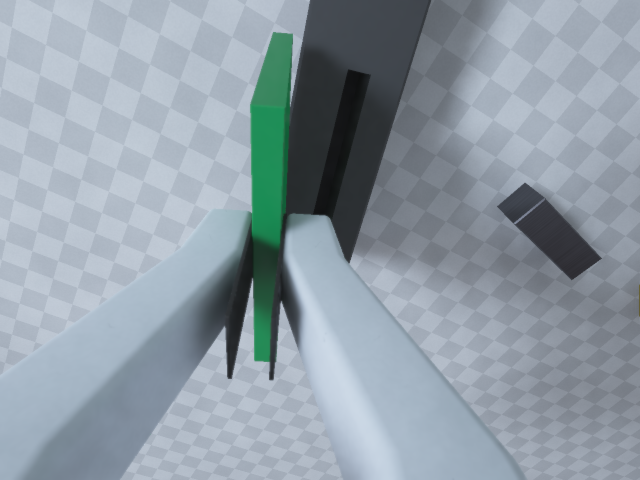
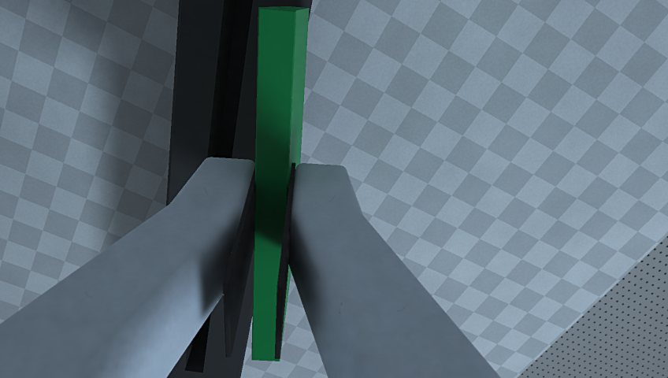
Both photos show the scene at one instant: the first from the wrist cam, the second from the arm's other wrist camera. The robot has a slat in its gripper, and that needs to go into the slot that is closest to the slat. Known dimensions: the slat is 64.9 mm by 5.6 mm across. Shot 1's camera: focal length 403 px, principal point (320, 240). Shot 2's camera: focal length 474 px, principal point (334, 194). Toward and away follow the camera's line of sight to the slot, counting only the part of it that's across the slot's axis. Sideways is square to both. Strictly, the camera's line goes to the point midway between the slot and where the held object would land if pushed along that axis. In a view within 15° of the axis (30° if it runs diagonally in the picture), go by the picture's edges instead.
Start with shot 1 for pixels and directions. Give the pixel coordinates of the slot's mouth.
(334, 170)

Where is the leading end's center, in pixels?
(279, 142)

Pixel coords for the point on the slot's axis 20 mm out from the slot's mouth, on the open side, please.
(338, 192)

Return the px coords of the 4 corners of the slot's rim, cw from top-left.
(348, 69), (370, 74), (323, 251), (304, 248)

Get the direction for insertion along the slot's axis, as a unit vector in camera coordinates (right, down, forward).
[-0.03, -0.49, 0.87]

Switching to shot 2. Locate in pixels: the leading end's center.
(292, 126)

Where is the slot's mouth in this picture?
(228, 80)

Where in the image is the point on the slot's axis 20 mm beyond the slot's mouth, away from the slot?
(215, 102)

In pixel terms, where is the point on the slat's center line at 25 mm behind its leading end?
(286, 150)

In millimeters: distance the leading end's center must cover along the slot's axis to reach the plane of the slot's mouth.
6.3 mm

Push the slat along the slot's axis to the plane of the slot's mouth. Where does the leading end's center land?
(293, 118)

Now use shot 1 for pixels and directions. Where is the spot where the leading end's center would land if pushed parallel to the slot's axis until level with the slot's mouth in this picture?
(281, 137)

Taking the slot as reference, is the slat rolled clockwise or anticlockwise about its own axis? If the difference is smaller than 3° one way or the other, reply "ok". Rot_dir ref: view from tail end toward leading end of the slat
Anticlockwise

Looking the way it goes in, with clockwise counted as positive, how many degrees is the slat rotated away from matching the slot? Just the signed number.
-8

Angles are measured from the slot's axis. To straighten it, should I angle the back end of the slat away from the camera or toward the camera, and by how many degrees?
Toward the camera, 7 degrees

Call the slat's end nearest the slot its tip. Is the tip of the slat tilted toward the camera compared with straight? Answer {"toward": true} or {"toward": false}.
{"toward": true}

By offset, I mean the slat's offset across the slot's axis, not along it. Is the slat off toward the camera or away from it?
toward

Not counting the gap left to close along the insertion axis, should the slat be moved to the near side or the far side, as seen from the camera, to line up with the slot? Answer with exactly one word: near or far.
far
